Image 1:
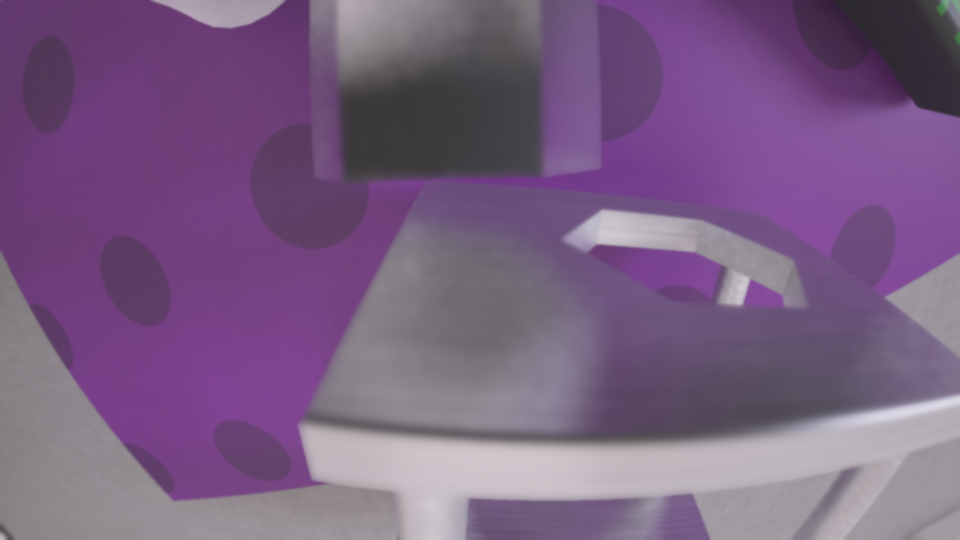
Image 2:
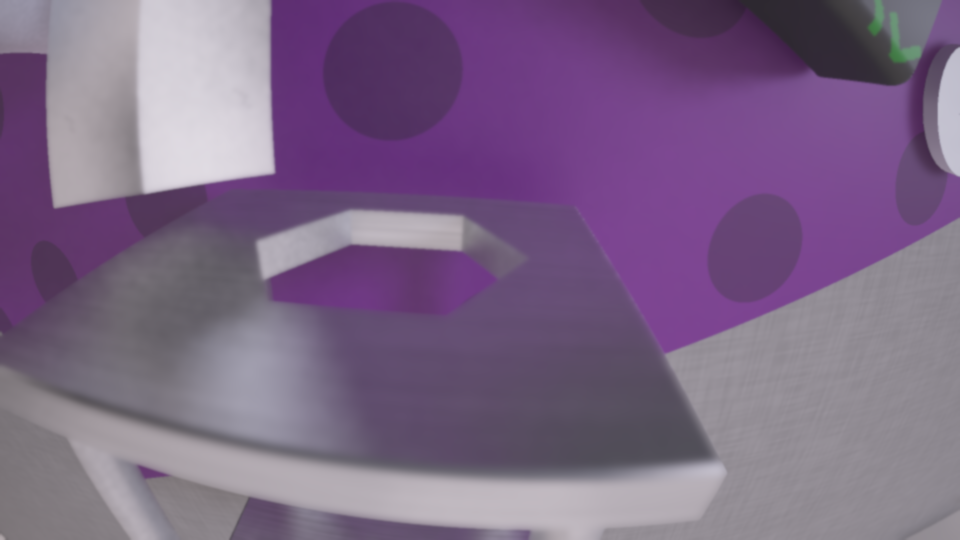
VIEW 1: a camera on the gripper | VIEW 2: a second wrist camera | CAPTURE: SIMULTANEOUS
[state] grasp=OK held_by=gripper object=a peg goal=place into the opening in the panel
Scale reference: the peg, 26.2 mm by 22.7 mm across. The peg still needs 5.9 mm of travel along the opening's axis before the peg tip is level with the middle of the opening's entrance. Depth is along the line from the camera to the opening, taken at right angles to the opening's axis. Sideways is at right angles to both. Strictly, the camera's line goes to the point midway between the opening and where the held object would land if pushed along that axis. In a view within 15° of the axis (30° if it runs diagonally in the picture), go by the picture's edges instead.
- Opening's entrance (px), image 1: (691,250)
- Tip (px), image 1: (454,169)
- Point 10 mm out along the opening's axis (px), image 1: (711,152)
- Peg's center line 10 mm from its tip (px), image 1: (451,58)
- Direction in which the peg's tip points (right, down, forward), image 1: [0.03, 0.96, 0.27]
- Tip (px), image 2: (169,185)
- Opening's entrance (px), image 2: (385,248)
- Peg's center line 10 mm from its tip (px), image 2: (164,91)
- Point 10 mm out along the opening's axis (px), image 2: (385,143)
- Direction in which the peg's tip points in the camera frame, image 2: [0.03, 0.96, 0.27]
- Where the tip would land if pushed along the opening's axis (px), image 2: (177,237)
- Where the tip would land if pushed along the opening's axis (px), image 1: (451,232)

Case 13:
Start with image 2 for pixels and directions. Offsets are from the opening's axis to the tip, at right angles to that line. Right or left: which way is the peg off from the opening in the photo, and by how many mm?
Left, 21.3 mm

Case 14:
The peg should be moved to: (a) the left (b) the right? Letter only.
b

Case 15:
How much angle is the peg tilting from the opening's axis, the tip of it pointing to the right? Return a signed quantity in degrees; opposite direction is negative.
+1

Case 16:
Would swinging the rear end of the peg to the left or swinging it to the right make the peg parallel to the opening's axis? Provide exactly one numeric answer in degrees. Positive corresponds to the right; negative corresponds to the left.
+1

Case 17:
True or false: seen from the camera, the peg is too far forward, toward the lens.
False

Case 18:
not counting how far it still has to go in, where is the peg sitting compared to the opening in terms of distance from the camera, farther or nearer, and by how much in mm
farther, 10.9 mm

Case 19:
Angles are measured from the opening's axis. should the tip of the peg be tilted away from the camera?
yes

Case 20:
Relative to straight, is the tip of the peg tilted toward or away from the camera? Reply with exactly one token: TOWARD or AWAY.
TOWARD
